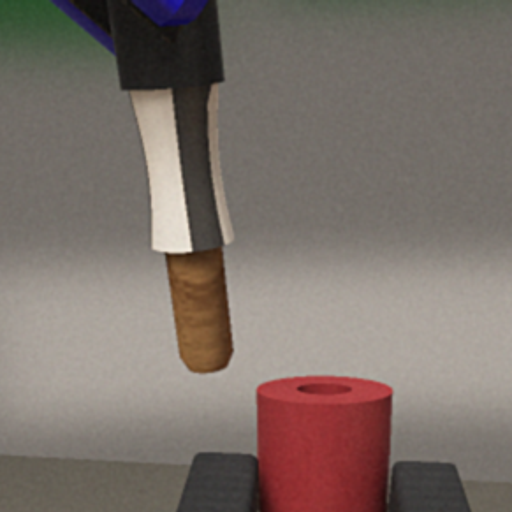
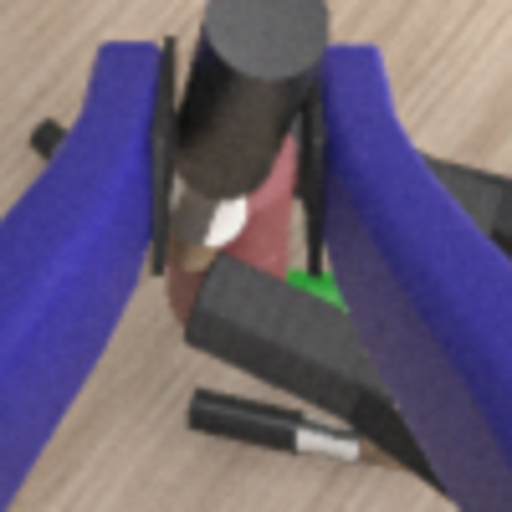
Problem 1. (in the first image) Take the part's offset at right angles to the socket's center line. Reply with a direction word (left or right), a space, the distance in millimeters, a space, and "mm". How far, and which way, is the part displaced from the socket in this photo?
left 15.2 mm

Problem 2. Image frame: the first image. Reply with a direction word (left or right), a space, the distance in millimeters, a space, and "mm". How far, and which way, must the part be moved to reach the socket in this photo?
right 15.2 mm

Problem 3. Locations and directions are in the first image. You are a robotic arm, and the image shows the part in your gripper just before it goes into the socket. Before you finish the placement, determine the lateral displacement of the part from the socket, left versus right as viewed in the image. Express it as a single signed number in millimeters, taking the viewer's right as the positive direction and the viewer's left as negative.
-15.2 mm

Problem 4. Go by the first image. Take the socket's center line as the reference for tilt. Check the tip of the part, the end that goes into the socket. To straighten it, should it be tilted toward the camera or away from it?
Toward the camera

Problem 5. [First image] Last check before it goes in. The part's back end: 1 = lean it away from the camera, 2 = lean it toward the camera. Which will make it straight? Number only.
1

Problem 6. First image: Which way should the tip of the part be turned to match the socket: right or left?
Left

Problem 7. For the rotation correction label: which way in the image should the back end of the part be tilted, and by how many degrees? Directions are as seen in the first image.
Right, 4°
